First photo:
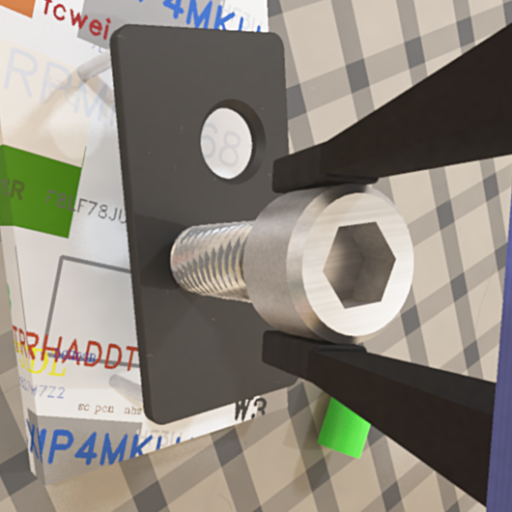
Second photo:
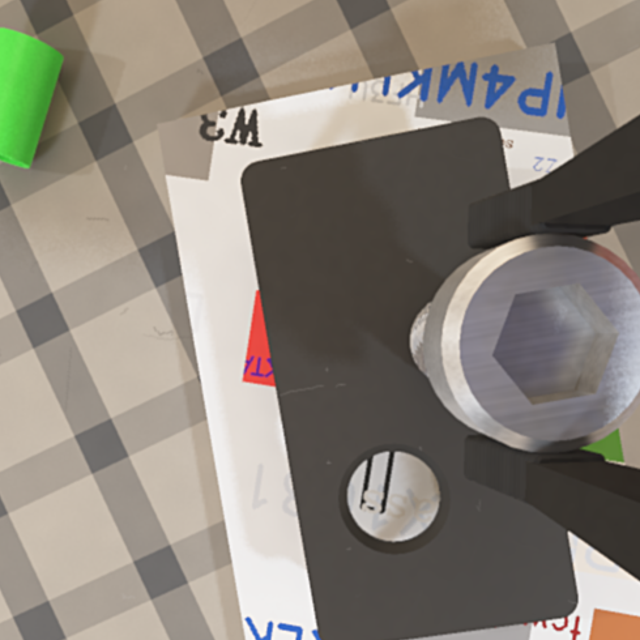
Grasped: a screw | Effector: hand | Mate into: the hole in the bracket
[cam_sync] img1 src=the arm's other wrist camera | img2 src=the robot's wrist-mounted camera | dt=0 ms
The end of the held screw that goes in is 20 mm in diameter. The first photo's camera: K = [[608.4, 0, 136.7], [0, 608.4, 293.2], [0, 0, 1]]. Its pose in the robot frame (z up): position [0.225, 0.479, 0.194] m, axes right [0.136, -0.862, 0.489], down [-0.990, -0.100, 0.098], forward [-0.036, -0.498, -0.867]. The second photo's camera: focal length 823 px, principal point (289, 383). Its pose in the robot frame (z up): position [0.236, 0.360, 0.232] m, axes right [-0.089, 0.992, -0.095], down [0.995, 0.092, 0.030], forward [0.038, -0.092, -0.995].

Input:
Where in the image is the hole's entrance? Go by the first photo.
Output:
(233, 142)

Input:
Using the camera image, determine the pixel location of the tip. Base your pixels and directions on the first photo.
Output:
(199, 260)

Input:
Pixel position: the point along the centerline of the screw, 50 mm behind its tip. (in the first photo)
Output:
(313, 263)

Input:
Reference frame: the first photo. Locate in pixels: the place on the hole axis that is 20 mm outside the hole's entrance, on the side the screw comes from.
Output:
(280, 133)

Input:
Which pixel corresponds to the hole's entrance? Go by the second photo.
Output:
(394, 499)

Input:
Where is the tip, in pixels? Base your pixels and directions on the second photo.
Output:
(453, 340)

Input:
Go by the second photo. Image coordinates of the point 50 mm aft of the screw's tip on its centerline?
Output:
(525, 343)

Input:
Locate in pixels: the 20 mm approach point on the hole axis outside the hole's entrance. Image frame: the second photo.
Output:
(397, 516)

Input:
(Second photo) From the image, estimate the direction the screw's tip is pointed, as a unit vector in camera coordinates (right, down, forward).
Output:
[-0.02, -0.06, 1.00]

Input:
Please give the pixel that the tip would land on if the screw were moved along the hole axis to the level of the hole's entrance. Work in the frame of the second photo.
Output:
(451, 341)

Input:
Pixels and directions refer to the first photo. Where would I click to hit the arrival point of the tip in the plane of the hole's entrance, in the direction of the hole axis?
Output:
(191, 259)

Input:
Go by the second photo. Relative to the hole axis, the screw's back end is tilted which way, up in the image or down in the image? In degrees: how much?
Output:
down, 1.8°

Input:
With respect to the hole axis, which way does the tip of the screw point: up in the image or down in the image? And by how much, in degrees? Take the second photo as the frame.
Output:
up, 1.8°

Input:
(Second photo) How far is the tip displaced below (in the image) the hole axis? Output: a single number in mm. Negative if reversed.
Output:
-35.3

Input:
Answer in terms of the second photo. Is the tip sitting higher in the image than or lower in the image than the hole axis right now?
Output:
higher

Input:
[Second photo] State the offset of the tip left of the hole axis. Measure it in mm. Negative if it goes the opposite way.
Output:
-12.6

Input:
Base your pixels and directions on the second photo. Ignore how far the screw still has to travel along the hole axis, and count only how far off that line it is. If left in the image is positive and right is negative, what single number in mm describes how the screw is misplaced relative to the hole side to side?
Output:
-12.6 mm

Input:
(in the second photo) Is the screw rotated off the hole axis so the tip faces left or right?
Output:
left
